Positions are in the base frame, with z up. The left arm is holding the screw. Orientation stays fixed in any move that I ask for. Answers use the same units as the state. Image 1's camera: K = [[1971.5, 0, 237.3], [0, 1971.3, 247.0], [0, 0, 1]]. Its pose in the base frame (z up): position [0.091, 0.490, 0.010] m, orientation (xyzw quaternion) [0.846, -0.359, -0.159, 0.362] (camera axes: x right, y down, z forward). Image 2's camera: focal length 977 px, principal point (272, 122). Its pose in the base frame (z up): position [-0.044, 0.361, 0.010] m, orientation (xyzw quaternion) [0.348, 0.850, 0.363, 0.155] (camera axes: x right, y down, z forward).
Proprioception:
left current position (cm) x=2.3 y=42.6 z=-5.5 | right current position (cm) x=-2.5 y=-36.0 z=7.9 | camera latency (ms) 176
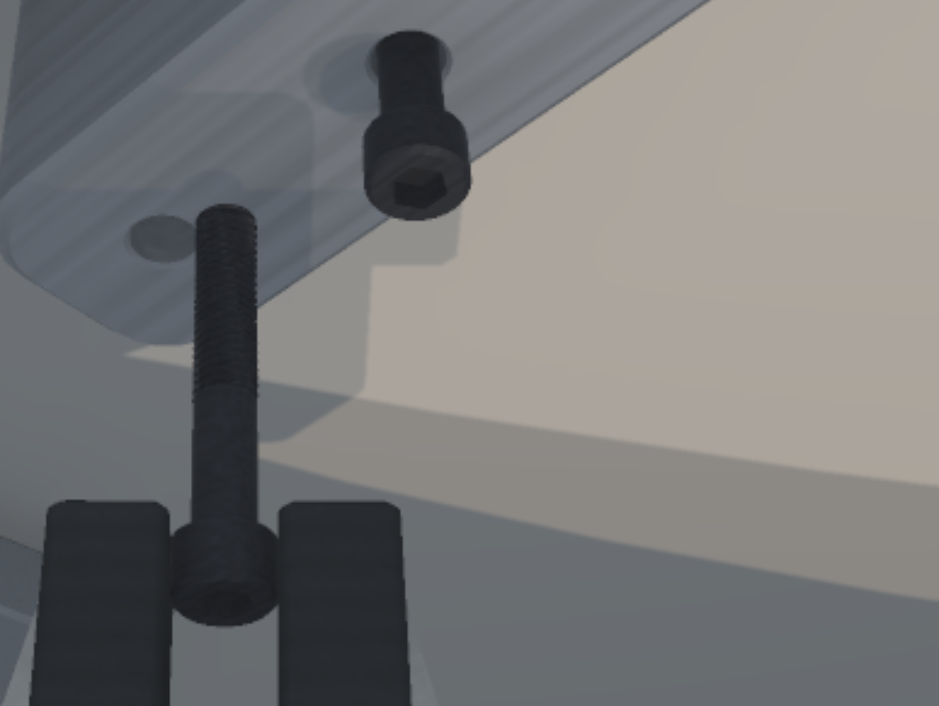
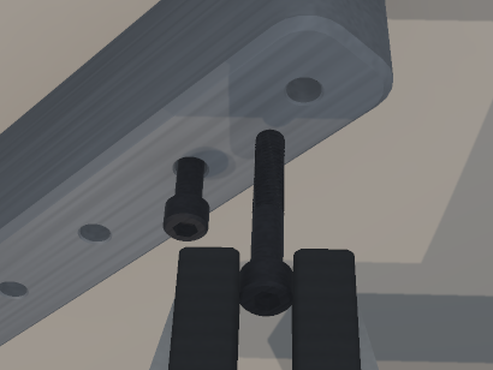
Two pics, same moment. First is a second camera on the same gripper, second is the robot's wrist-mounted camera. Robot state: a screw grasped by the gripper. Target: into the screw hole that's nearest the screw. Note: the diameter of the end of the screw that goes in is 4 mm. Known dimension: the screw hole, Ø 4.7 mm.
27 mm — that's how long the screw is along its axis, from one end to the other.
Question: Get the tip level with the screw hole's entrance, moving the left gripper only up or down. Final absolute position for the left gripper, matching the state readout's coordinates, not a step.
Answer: x=2.3 y=42.6 z=-5.8
